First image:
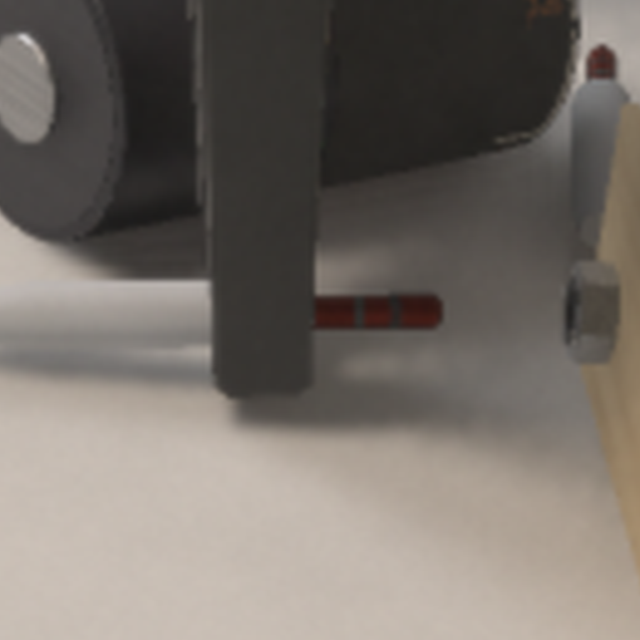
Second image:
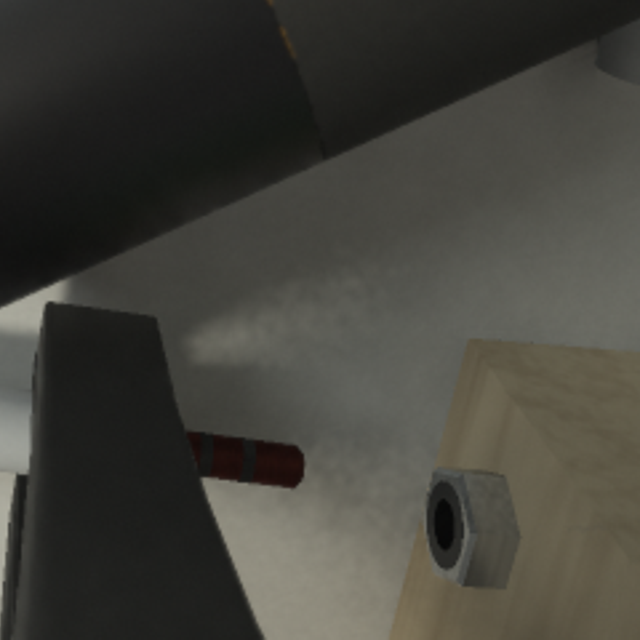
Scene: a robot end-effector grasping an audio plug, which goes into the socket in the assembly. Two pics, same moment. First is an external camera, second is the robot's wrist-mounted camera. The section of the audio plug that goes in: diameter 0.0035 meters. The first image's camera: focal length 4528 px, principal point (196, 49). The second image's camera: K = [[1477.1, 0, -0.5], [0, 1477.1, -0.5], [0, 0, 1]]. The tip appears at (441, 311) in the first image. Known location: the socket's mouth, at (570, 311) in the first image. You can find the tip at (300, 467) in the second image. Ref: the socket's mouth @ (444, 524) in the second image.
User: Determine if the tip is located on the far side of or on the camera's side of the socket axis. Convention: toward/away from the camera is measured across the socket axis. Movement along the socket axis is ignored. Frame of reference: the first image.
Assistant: far side
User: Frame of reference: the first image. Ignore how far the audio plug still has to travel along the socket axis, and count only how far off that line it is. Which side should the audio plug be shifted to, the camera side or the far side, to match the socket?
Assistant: The camera side, 4 mm.
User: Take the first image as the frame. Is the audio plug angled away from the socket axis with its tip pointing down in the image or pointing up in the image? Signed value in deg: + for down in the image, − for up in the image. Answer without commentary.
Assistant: -5
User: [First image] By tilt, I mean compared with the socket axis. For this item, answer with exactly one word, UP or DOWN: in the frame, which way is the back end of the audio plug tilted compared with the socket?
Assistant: DOWN
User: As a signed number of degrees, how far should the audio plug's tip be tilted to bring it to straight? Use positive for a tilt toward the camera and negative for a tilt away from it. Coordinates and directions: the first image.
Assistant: -3°
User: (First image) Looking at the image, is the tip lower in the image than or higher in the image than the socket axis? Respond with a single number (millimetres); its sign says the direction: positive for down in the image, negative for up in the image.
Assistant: 1
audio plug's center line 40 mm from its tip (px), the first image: (35, 315)
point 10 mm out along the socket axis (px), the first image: (469, 303)
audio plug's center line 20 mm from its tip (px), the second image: (60, 436)
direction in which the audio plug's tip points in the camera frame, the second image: [0.99, 0.14, 0.03]
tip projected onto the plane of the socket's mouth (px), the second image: (441, 477)
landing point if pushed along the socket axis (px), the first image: (563, 320)
